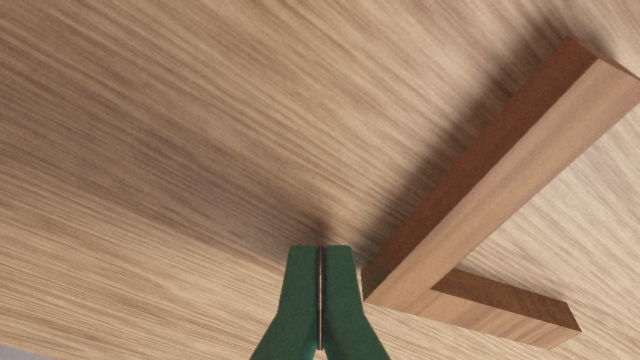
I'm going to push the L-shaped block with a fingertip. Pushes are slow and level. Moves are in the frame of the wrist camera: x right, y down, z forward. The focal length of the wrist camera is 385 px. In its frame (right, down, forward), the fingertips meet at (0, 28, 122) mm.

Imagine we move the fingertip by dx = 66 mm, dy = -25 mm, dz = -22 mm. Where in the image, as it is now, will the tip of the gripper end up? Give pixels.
(577, 192)

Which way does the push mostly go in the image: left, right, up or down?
right

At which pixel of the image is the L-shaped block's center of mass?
(477, 255)

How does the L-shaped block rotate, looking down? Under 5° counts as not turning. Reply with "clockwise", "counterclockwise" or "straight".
clockwise
